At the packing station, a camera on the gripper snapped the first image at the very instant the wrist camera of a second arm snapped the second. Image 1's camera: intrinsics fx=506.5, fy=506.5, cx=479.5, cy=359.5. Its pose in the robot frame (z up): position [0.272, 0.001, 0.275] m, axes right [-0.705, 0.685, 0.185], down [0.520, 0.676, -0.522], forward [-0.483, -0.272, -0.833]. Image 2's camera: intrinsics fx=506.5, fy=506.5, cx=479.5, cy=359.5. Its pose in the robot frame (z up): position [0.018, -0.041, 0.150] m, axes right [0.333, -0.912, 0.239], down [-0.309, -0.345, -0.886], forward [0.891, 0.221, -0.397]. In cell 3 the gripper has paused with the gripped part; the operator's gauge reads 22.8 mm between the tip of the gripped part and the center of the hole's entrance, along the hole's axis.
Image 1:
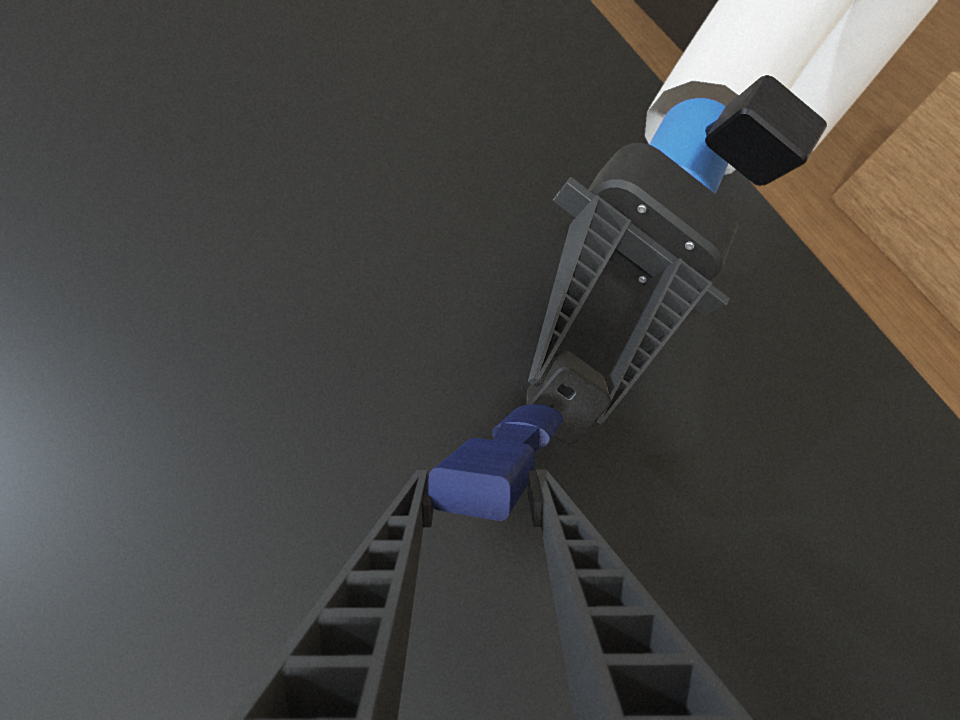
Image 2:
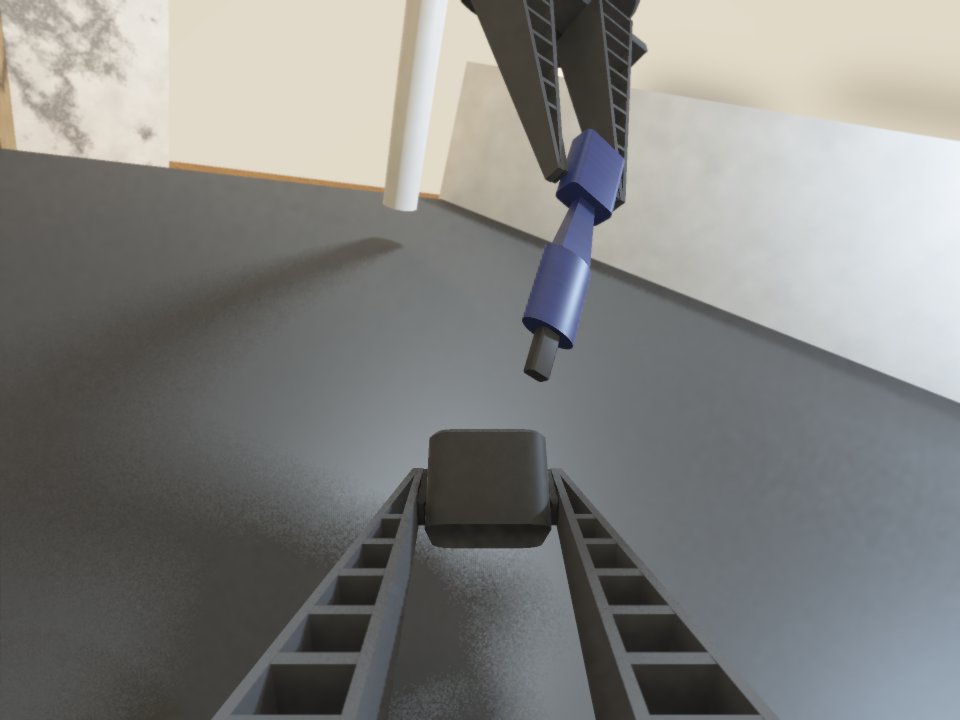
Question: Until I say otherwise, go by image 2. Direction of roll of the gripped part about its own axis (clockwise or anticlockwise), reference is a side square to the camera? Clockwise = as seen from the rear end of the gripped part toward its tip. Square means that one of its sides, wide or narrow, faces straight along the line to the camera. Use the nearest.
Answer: anticlockwise
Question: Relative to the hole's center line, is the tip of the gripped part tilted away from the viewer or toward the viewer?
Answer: away
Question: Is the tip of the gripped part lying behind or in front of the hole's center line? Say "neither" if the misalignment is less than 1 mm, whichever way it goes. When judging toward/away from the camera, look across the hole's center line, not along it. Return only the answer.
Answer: behind
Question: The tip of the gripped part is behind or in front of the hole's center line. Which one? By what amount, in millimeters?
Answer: behind, 5.4 mm
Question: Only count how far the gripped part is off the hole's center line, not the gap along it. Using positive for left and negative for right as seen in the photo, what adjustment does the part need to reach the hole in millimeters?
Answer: +8.9 mm
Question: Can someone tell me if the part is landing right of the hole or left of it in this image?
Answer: It's landing right of it.
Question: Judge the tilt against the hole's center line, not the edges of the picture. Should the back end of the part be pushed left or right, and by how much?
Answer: Left, 17.1°
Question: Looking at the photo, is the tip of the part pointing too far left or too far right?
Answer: It's pointing too far left.
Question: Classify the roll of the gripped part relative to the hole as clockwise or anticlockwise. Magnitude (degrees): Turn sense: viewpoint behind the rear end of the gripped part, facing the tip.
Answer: anticlockwise, 36.0°
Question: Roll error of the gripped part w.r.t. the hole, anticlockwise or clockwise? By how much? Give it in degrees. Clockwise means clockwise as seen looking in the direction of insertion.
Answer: anticlockwise, 36.0°
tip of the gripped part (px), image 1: (544, 408)
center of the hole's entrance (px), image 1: (566, 391)
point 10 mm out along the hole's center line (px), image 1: (567, 400)
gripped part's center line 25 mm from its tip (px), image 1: (532, 422)
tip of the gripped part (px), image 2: (536, 375)
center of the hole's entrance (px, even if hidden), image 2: (507, 442)
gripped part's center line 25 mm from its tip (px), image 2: (554, 308)
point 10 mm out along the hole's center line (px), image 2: (506, 408)
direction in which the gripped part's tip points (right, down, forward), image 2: [-0.29, 0.86, -0.42]
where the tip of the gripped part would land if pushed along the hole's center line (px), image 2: (540, 447)
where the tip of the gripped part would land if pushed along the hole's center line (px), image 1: (544, 387)
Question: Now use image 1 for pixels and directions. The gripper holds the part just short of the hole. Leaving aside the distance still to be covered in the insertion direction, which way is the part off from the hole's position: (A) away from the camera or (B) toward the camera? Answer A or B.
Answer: B
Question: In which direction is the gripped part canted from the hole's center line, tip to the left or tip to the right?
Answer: right
